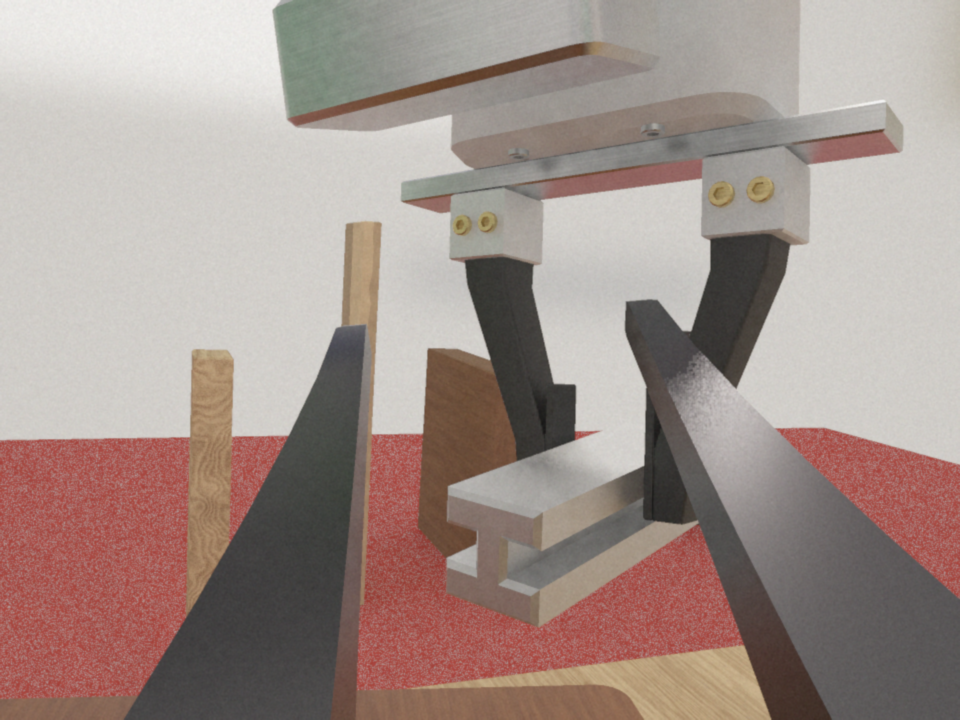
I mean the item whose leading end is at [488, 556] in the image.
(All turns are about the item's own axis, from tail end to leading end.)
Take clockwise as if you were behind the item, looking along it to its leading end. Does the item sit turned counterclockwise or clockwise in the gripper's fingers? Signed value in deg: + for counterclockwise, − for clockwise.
+6
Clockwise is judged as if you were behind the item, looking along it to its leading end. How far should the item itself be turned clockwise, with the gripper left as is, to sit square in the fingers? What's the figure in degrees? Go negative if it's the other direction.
+6
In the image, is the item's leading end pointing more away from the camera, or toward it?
toward
